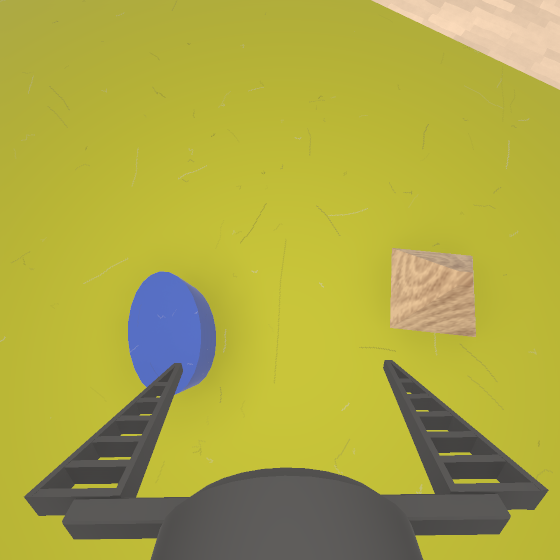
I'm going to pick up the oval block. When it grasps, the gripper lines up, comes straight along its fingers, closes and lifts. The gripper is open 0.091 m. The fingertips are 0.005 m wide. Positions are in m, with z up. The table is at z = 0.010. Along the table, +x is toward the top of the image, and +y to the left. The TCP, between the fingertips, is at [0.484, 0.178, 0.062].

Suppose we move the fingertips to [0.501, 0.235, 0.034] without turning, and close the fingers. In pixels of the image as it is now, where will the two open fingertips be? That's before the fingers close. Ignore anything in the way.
[99, 331] and [261, 329]

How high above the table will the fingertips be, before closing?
0.024 m

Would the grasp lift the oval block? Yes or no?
Yes
